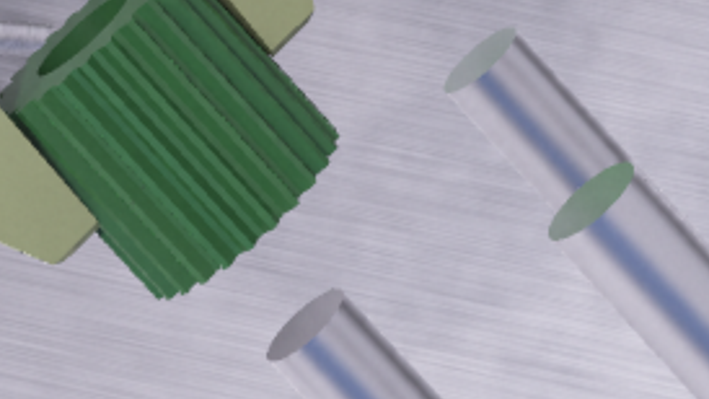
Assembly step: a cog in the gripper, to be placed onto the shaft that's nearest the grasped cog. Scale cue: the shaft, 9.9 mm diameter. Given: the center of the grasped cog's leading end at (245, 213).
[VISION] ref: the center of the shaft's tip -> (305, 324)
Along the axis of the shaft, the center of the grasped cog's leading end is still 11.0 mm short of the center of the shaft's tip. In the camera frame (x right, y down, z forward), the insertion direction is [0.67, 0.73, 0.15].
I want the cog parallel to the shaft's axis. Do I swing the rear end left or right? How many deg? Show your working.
Leading end at (245, 213)
20 mm back along its center line: (109, 64)
If it were straight, that would be at (108, 65)
The difference has a component of 1.8 px right
At about 10.32 px/mm, that's 1.8 / 10.32 = 0.2 mm
Its rear end leans asin(0.2 / 20) = 1° that way, so its leading end points left
Answer: 1° left

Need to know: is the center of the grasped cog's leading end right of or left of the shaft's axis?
right

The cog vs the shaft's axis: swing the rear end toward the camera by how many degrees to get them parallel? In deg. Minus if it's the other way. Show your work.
Leading end at (245, 213)
20 mm back along its center line: (109, 64)
If it were straight, that would be at (108, 65)
The difference has a component of 0.7 px away from the camera
At about 2.16 px/mm, that's 0.7 / 2.16 = 0.3 mm
Its rear end leans asin(0.3 / 20) = 1° that way, so its leading end points toward the camera
Answer: 1

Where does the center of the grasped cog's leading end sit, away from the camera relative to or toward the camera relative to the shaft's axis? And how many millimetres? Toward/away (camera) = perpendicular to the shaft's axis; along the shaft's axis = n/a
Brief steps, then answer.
Leading end at (245, 213), shaft at (305, 324)
Gap along the axis ≈ 11.0 mm
Pushed straight on, it lands at (319, 293)
Its miss has a component of 13.3 px away from the camera
Scale that way ≈ 2.98 px/mm
Offset = 13.3 / 2.98 = 4.5 mm
Answer: 4.5 mm away

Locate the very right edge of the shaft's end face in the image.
(342, 290)
